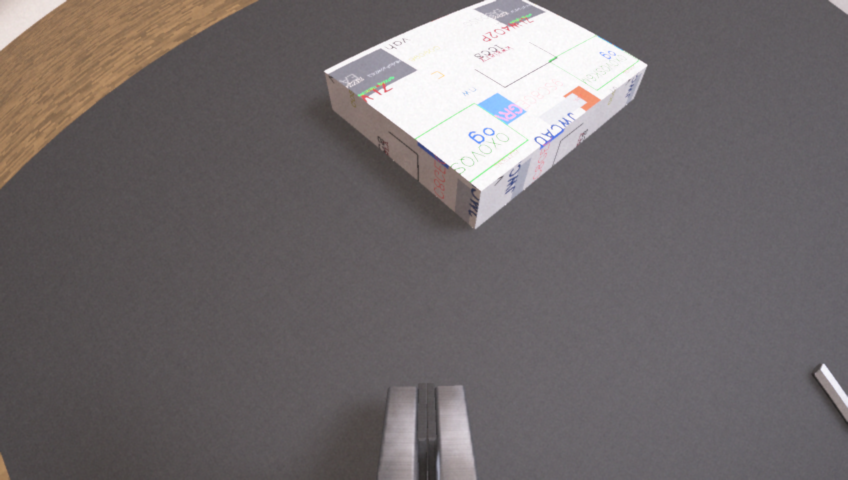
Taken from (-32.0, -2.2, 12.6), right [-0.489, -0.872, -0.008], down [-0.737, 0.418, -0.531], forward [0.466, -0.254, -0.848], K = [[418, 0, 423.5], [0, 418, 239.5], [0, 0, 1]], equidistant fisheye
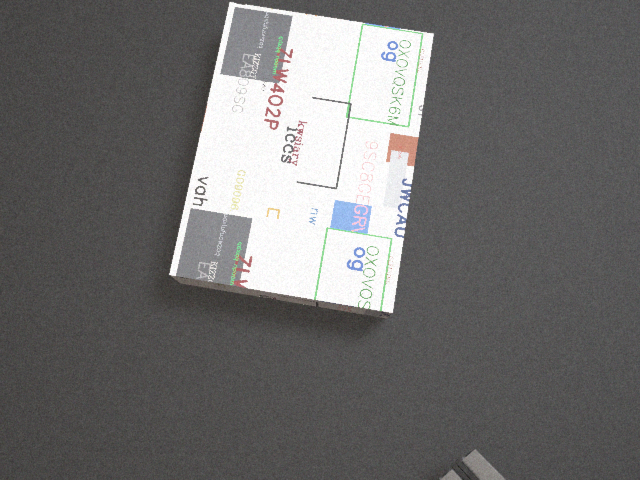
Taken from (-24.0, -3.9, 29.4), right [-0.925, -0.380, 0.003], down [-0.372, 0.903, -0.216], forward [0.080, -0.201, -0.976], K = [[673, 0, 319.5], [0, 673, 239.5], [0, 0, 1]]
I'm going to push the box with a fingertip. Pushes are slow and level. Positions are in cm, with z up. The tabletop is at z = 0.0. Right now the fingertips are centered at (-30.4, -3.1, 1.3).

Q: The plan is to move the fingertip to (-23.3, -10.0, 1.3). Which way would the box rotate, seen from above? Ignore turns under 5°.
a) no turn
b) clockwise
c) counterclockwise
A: a
